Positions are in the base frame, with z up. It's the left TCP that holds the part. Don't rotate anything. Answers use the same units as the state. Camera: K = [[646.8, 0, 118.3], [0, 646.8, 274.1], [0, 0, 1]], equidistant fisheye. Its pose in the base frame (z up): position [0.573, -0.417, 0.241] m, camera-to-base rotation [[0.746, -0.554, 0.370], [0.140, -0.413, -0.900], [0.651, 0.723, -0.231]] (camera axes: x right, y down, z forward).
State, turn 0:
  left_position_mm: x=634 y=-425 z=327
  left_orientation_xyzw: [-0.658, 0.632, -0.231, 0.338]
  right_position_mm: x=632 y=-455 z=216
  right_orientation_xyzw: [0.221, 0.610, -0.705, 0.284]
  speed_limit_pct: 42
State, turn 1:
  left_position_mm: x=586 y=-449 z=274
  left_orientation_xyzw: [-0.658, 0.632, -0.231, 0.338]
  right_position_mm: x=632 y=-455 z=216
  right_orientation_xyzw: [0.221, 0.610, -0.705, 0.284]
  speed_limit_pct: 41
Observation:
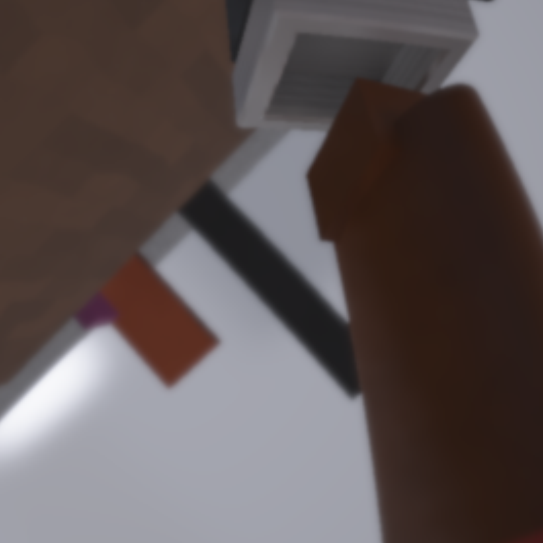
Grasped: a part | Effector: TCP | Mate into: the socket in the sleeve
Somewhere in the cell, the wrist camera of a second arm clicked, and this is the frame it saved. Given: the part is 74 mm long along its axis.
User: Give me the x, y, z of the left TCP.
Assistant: x=586 y=-449 z=274
